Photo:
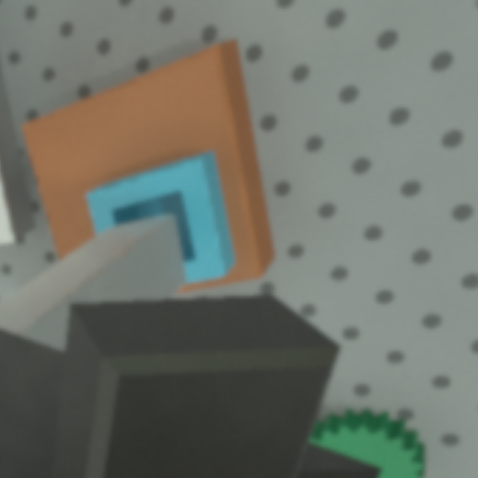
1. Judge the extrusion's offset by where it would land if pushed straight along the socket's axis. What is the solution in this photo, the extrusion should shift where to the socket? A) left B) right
A
